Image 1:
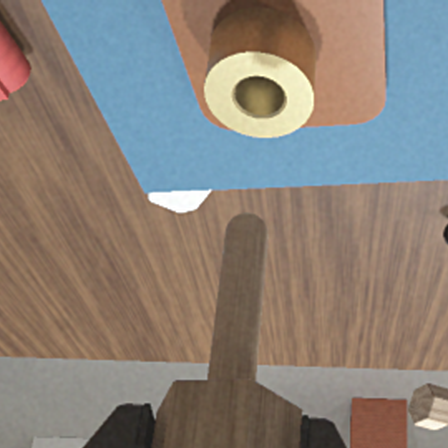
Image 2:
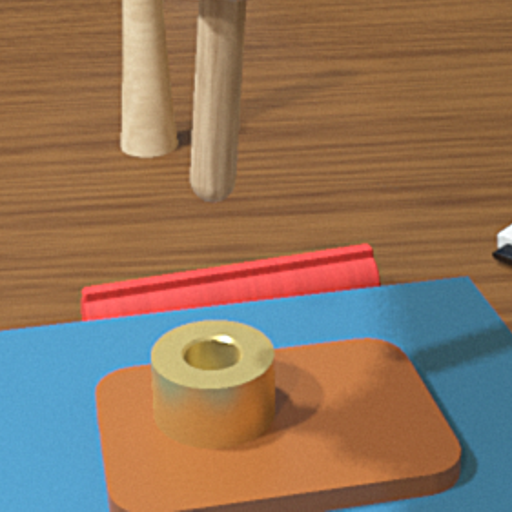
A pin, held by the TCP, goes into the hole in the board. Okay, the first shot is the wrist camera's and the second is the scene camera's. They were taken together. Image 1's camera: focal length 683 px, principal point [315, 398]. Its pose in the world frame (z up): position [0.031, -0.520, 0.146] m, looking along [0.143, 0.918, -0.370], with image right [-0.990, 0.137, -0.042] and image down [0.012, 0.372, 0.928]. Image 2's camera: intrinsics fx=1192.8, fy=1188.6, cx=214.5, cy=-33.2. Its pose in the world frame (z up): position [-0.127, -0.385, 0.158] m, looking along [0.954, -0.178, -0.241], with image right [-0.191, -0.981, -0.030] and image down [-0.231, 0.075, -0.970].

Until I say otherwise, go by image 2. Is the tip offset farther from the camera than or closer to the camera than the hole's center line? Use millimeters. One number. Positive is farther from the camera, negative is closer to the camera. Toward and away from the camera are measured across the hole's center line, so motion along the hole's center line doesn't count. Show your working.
Image 2: tip at [212, 199], hole at [212, 352]
Image 1: tip at [248, 218], hole at [259, 98]
Let g be the gap along the axis, d the offset away from image 2's camera, and s the offset to the right in image 2
s ≈ 0.8 mm
In image 2 it looks 25.2 mm out along the axis: 0.85 g + 0.53 d = 25.2
In image 1 it looks 0.1 mm across the axis (right is positive): -0.99 d - 0.11 s = 0.1
Solving: g = 29.8 mm, d = -0.2 mm
Final answer: -0.2
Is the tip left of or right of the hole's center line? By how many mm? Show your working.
Tip at [212, 199], hole at [212, 352]
Gap along the axis ≈ 29.9 mm
Pushed straight in, it lands at [217, 353]
Its miss has a component of 4.7 px right
Scale that way ≈ 5.59 px/mm
Offset = 4.7 / 5.59 = 0.8 mm
Final answer: right, 0.8 mm
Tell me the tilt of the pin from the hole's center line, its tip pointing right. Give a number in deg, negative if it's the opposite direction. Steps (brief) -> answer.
Tip at [212, 199]
30 mm back along its center line: [221, 34]
If it were straight, that would be at [206, 33]
The difference has a component of 14.4 px right
At about 6.0 px/mm, that's 14.4 / 6.0 = 2.4 mm
Its tail end leans asin(2.4 / 30) = 5° that way, so its tip points left
Final answer: -5
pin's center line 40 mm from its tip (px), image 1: [228, 414]
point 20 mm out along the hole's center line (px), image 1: [251, 178]
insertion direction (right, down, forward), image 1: [0.04, -0.93, 0.37]
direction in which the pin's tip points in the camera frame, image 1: [0.04, -0.90, 0.44]
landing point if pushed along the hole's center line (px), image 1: [260, 94]
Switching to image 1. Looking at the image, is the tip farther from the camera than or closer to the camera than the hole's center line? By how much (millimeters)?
closer, 0.9 mm
